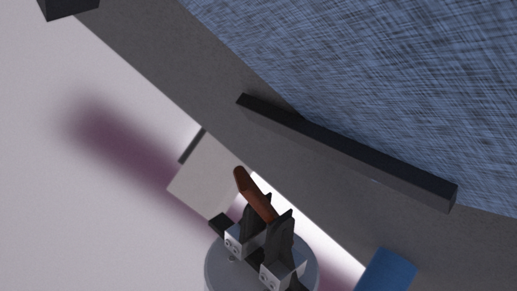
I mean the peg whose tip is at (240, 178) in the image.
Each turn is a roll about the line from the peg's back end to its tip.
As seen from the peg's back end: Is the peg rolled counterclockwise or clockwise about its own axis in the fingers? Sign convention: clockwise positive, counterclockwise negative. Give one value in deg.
-28
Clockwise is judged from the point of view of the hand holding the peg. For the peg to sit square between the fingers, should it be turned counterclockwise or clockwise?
Clockwise
